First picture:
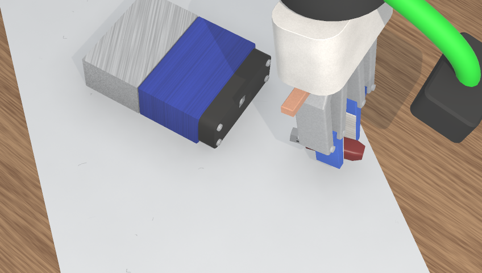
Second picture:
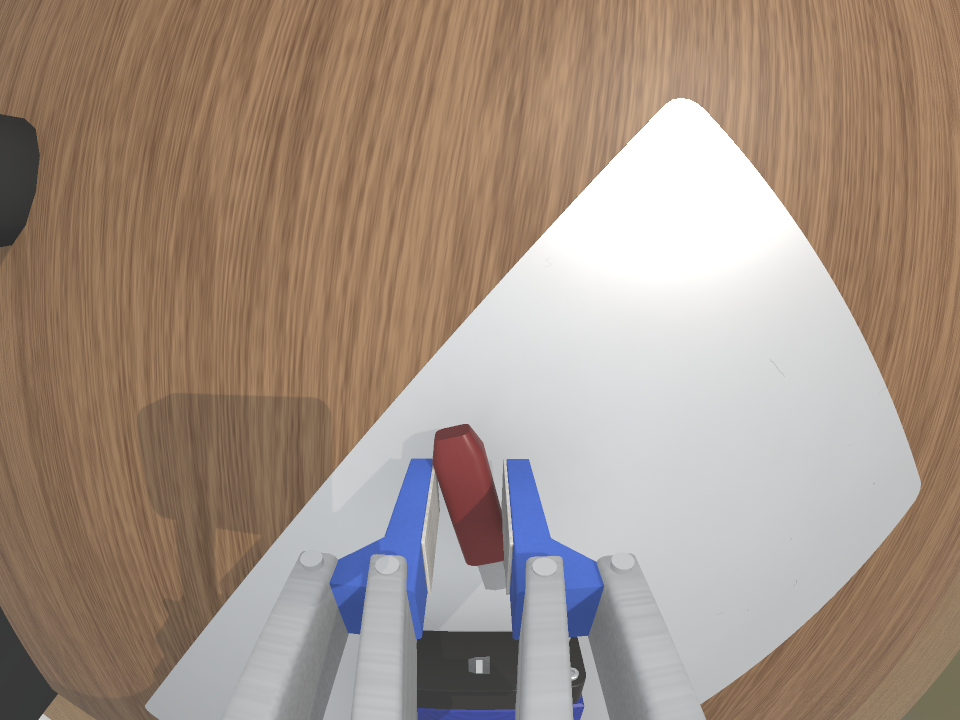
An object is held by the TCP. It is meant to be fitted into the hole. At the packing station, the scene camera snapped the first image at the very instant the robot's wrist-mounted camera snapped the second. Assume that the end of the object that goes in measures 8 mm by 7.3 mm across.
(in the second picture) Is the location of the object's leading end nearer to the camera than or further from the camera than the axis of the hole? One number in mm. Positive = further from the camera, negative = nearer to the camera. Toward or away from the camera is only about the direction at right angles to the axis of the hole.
0
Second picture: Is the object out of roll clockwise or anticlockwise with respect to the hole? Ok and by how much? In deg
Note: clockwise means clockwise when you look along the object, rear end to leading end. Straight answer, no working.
0°
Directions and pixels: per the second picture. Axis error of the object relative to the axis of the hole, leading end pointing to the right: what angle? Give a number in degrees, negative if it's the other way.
14
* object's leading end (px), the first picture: [291, 133]
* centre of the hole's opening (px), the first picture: [242, 101]
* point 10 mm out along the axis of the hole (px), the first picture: [254, 107]
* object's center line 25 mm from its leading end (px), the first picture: [326, 142]
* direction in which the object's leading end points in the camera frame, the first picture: [-0.95, -0.26, 0.15]
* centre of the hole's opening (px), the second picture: [479, 665]
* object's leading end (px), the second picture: [497, 581]
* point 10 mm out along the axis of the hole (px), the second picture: [479, 648]
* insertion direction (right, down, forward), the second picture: [0.00, 0.97, 0.23]
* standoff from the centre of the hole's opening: 43 mm
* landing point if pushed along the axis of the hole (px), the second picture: [494, 664]
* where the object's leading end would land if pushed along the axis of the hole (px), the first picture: [238, 106]
